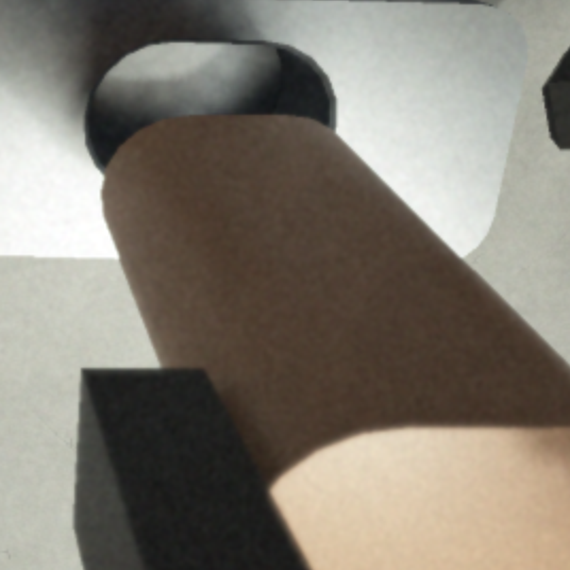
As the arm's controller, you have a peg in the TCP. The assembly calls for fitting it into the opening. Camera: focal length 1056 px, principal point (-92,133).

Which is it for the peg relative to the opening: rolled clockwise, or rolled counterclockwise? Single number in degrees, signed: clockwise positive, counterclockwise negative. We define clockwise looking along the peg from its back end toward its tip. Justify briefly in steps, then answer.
Across its tip, its midline runs from (101,192) to (354,192)
Matched to the opening, that would run from (102,189) to (353,195)
So it's rolled about 2° counterclockwise
=> -2

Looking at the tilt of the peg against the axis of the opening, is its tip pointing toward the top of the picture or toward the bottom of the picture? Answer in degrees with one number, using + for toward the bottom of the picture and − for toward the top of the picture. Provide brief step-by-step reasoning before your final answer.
Tip at (228,192)
50 mm back along its center line: (348,373)
If it were straight, that would be at (351,345)
The difference has a component of 29.3 px toward the bottom of the picture
At about 7.55 px/mm, that's 29.3 / 7.55 = 3.9 mm
Its back end leans asin(3.9 / 50) = 4° that way, so its tip points toward the top of the picture
=> -4

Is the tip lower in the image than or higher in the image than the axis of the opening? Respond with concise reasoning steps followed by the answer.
Tip at (228,192), opening at (210,122)
Gap along the axis ≈ 18.0 mm
Pushed straight in, it lands at (199,156)
Its miss has a component of 33.6 px toward the bottom of the picture
Scale that way ≈ 5.35 px/mm
Offset = 33.6 / 5.35 = 6.3 mm
=> lower

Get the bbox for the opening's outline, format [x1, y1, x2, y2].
[90, 43, 331, 197]

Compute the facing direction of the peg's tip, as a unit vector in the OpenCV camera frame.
[-0.01, -0.38, 0.92]
